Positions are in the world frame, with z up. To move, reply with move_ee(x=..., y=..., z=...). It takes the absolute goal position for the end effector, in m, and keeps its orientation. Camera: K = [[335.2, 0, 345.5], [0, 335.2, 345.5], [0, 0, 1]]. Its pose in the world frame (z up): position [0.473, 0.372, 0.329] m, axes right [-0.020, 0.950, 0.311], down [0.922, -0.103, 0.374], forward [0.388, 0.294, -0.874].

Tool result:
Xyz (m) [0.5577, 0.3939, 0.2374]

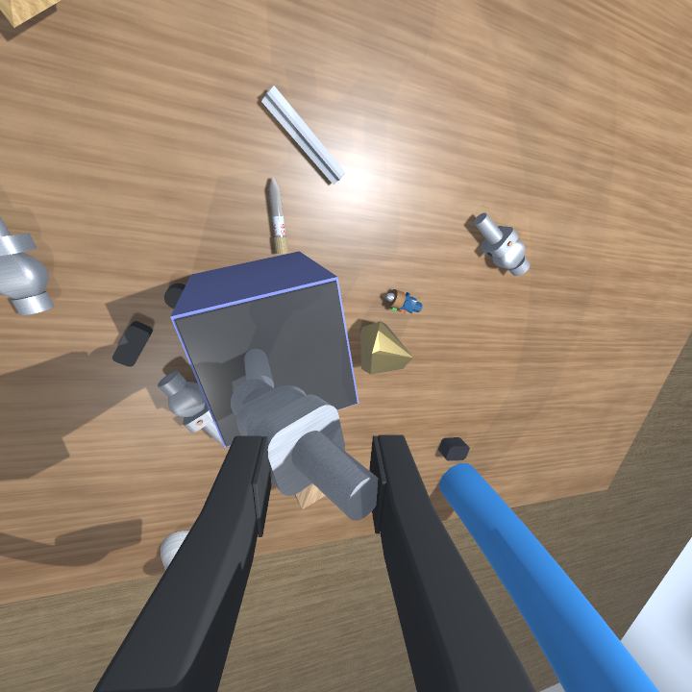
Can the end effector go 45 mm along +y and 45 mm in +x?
move_ee(x=0.6027, y=0.4389, z=0.2374)

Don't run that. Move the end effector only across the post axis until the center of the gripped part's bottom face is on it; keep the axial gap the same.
move_ee(x=0.5568, y=0.3994, z=0.2374)
